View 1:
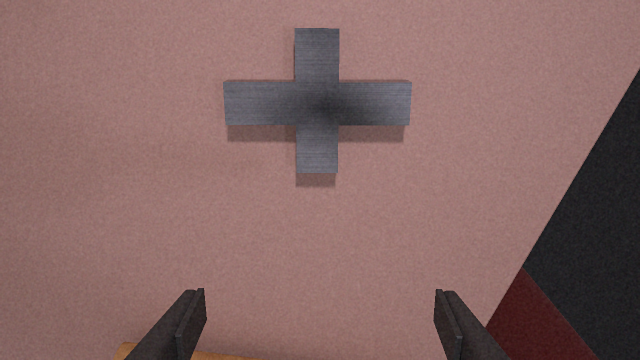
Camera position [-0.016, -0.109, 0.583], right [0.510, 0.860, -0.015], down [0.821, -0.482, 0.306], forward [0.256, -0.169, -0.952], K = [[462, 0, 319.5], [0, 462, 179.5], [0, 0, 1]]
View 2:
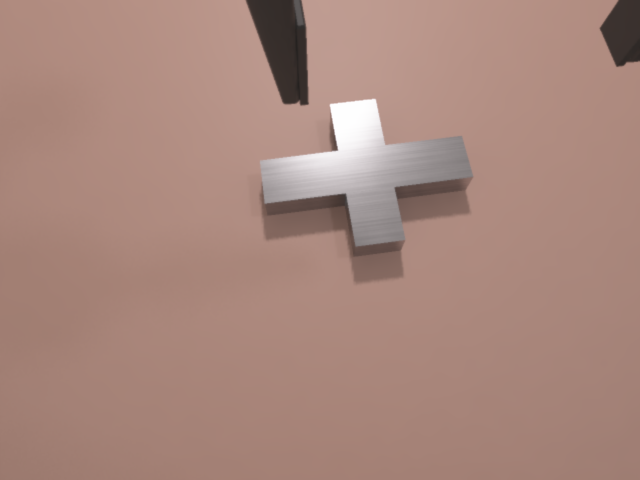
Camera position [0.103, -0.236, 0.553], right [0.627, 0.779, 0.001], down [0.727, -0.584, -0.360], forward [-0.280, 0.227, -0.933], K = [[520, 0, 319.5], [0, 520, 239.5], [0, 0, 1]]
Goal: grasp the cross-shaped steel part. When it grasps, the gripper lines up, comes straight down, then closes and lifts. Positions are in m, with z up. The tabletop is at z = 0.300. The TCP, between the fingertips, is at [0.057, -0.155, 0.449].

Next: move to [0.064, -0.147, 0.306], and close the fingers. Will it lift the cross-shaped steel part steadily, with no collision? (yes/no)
no
